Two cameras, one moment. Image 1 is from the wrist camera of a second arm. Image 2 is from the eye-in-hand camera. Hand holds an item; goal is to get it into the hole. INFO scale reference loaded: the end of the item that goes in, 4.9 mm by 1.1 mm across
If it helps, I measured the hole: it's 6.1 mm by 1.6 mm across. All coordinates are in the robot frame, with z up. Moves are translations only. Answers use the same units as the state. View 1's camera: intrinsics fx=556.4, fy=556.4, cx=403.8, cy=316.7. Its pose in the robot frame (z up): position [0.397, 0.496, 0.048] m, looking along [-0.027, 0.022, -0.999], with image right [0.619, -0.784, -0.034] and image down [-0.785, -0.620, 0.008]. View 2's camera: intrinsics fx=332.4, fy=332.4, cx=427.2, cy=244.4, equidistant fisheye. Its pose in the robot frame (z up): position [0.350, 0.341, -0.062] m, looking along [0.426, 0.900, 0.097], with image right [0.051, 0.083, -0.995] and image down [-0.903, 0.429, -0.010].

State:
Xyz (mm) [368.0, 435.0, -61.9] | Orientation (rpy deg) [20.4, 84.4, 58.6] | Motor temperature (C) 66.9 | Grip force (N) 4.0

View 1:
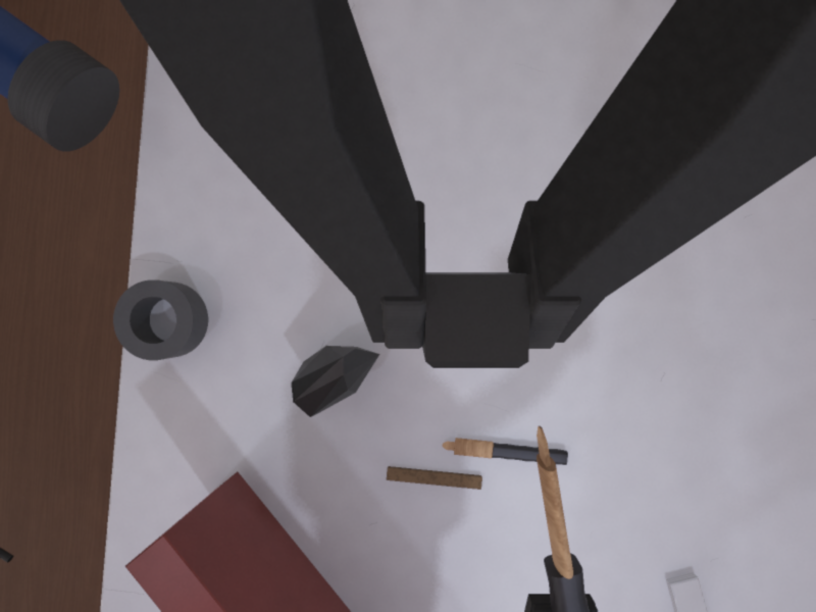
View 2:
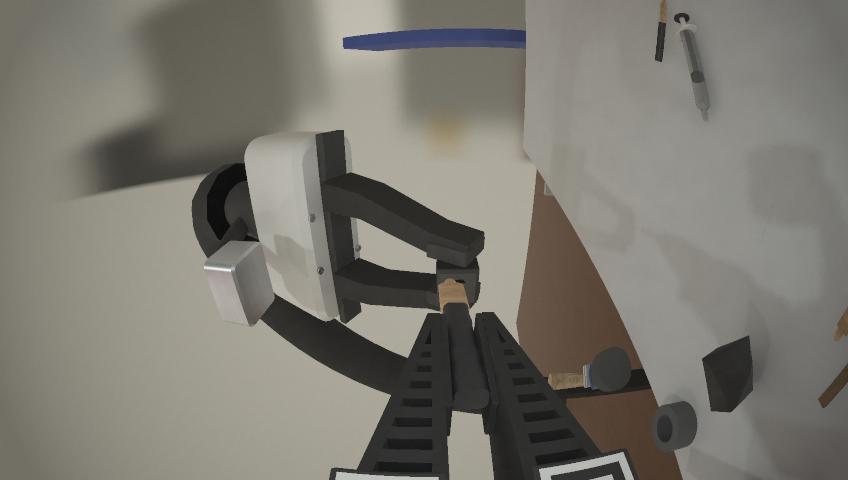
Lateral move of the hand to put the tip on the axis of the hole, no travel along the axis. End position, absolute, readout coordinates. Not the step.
[362.8, 442.3, -66.8]
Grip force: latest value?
4.0 N
